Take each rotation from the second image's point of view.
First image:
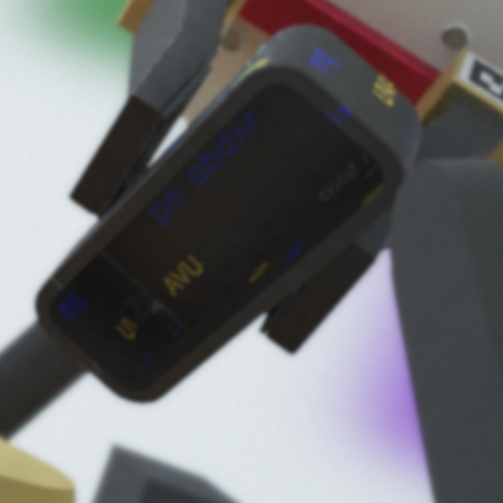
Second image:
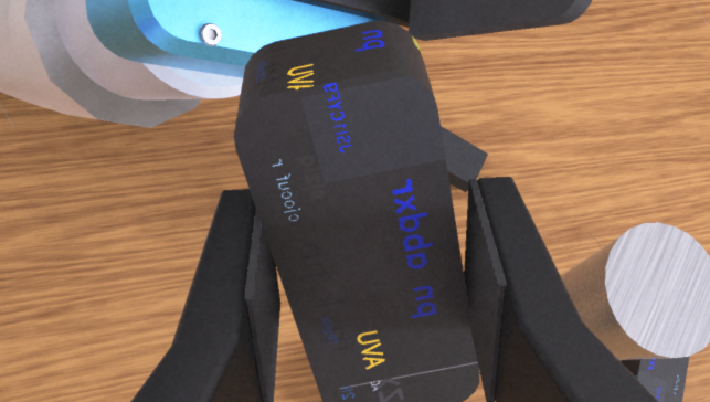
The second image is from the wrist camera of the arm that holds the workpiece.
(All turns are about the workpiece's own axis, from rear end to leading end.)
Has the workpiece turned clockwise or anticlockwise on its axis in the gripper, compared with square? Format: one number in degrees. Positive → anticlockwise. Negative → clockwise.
9
